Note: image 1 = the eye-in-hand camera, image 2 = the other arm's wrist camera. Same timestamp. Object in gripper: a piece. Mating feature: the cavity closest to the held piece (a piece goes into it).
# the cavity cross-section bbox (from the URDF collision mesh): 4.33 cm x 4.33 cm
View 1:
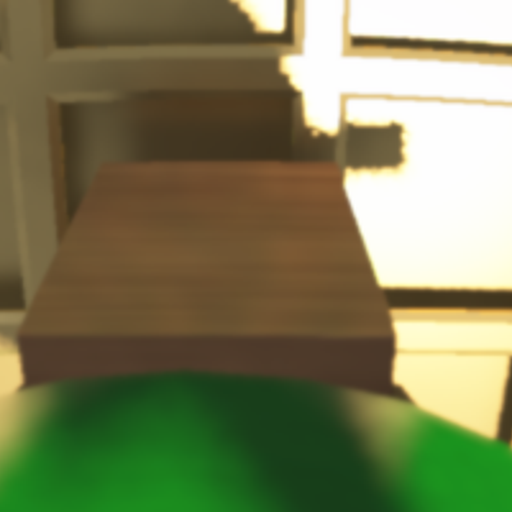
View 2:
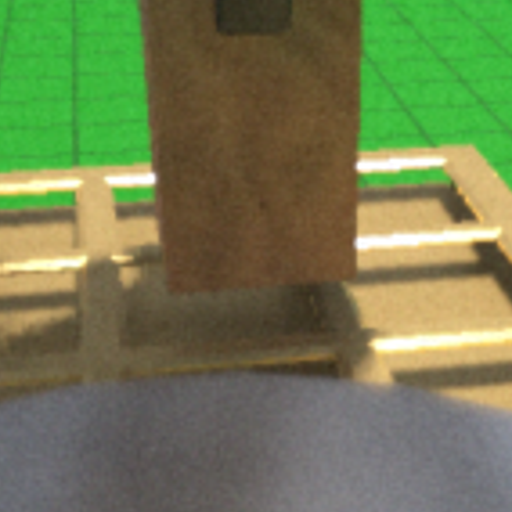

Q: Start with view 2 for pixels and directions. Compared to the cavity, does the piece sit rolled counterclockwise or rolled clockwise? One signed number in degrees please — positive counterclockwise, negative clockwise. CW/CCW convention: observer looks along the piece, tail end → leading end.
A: 0

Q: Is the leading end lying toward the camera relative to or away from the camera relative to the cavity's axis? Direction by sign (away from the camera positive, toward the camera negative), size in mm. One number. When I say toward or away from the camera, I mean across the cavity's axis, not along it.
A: 9

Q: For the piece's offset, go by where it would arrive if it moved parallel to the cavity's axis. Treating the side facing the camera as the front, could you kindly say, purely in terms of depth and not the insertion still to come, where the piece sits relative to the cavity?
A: Behind it

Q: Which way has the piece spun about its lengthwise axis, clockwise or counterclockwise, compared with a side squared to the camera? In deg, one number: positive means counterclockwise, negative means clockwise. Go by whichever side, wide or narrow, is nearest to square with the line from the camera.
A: 7

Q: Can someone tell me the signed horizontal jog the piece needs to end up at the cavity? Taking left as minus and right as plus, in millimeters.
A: -8 mm

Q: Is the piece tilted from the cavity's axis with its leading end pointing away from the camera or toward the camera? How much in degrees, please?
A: 1° away

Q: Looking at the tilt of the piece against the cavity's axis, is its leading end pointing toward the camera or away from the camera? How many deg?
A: 1° away

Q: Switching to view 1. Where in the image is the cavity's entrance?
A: (177, 211)

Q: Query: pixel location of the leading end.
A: (220, 269)

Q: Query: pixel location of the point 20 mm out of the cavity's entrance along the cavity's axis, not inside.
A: (170, 250)

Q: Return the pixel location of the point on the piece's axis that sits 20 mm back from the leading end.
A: (217, 315)

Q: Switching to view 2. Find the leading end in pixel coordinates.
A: (250, 247)

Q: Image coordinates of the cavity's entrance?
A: (216, 291)

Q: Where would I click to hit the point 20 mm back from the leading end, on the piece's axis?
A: (248, 167)

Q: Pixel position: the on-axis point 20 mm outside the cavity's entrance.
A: (213, 211)

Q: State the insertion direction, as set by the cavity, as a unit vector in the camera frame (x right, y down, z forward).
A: [0.00, 0.84, 0.54]

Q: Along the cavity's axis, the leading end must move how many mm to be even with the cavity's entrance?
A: 7 mm

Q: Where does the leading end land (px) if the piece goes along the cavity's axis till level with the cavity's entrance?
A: (251, 273)

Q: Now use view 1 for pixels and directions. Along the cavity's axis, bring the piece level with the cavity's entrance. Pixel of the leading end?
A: (220, 255)

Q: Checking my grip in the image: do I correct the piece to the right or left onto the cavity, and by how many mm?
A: Left, 9 mm

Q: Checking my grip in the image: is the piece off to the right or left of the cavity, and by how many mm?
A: Right, 9 mm
